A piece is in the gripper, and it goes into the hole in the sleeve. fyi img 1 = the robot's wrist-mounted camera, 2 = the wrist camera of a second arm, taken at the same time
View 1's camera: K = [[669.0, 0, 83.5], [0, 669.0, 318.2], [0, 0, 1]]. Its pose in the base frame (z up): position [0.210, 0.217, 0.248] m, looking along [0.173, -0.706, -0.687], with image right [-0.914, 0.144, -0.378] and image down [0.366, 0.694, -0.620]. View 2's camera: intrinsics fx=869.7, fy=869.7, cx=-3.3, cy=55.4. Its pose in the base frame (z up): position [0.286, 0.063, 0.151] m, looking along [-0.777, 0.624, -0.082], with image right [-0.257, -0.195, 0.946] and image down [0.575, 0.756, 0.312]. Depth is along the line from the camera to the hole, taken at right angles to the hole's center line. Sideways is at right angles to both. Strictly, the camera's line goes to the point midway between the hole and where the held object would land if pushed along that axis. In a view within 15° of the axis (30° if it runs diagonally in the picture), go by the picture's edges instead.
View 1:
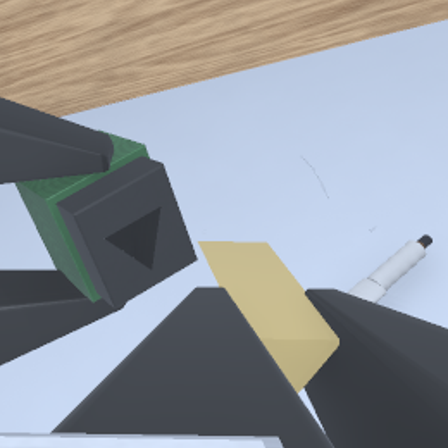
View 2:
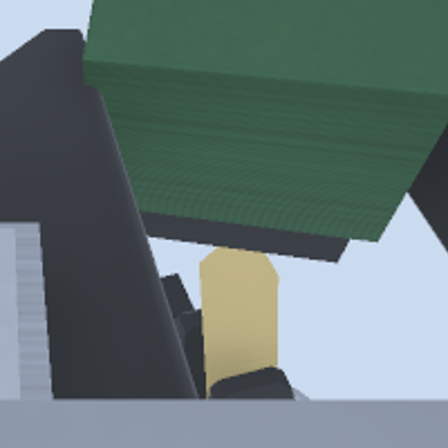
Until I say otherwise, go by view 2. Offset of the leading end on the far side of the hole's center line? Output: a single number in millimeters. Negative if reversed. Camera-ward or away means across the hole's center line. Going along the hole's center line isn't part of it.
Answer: 2.8
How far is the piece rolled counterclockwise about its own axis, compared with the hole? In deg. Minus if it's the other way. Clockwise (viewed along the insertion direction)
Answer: -25
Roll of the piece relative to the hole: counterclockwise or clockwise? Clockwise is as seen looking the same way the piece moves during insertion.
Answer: Clockwise
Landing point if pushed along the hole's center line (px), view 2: (268, 146)
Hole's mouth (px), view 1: (139, 238)
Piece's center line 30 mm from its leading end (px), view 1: (286, 359)
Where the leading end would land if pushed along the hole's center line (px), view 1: (142, 214)
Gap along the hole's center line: 28.8 mm
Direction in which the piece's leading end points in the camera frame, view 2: [-0.17, -0.82, -0.55]
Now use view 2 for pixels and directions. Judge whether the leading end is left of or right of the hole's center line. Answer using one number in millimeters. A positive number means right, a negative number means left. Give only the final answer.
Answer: 3.5
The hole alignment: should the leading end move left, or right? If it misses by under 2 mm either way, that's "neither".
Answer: Left
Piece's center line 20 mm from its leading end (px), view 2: (243, 349)
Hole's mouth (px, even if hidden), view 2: (229, 162)
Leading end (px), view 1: (230, 260)
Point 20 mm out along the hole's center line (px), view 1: (194, 272)
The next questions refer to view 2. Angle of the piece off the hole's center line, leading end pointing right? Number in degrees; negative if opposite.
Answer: -10
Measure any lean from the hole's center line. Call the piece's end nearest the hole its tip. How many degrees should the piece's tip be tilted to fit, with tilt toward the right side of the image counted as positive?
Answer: 10°
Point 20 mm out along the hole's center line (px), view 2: (214, 238)
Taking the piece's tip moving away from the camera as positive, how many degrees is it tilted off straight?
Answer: 19°
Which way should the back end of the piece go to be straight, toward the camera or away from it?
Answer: Away from the camera, by 19°.
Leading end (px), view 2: (241, 252)
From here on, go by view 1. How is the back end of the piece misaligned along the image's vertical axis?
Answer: Tilted down
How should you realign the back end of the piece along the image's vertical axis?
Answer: Tilt it up
